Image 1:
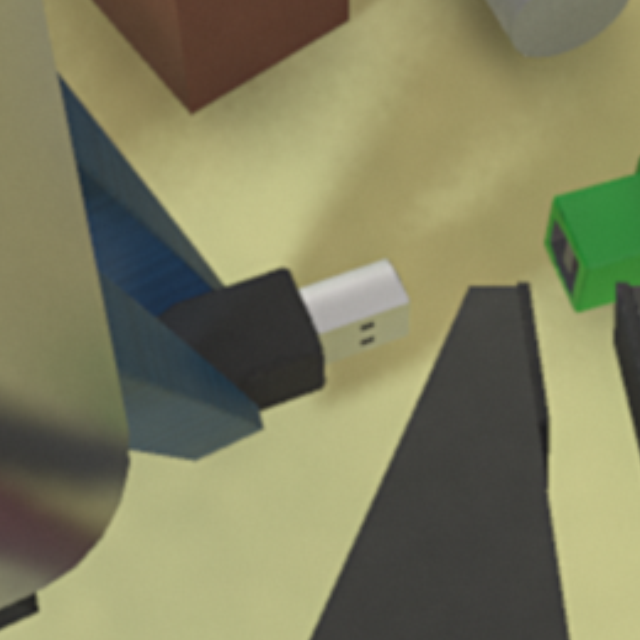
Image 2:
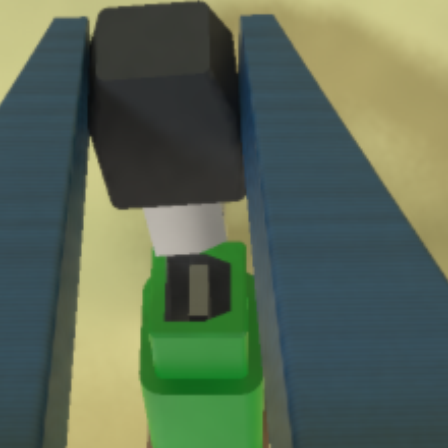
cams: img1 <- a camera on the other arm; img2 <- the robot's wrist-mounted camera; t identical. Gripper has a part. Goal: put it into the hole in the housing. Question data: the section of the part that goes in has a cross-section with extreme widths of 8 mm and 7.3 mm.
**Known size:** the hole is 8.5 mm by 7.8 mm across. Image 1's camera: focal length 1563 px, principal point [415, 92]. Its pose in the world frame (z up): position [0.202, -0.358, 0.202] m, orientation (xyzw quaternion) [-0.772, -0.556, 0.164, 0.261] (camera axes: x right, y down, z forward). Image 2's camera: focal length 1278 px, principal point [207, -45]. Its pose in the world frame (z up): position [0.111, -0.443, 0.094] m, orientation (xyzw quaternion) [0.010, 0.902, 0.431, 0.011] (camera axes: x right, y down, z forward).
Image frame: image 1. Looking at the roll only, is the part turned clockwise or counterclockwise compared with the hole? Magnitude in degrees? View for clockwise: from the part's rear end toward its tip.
2 degrees counterclockwise

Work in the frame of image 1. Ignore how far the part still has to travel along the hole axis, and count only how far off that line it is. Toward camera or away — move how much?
2 mm away from the camera.

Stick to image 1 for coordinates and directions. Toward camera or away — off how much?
2 mm toward the camera.

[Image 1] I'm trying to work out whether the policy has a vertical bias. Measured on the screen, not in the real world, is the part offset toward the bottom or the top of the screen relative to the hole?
Top

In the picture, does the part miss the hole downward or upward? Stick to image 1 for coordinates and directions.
It misses upward in the picture.

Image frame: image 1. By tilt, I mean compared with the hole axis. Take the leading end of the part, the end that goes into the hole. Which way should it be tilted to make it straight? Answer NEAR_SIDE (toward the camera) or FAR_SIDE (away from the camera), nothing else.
NEAR_SIDE

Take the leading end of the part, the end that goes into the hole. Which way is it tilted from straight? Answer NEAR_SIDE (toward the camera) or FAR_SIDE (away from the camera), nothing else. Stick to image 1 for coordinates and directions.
FAR_SIDE
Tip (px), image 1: [399, 293]
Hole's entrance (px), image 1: [563, 256]
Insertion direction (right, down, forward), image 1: [0.94, -0.25, 0.22]
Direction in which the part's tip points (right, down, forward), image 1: [0.92, -0.29, 0.25]
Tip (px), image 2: [191, 219]
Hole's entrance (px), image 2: [198, 287]
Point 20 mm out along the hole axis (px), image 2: [191, 206]
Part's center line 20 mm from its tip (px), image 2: [169, 116]
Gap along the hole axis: 22 mm
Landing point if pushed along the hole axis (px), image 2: [198, 307]
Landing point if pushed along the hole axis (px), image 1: [565, 245]
